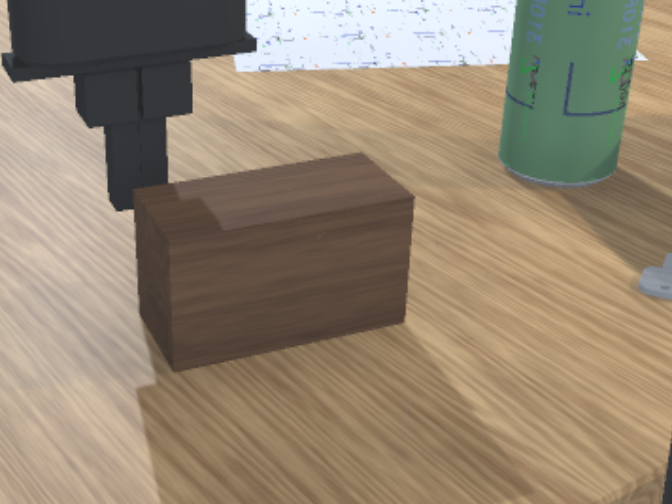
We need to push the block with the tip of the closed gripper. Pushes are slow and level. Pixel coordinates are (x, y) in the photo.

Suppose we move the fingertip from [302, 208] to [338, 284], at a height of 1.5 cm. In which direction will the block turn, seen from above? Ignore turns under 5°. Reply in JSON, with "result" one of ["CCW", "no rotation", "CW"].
{"result": "CW"}

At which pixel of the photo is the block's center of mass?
[271, 257]
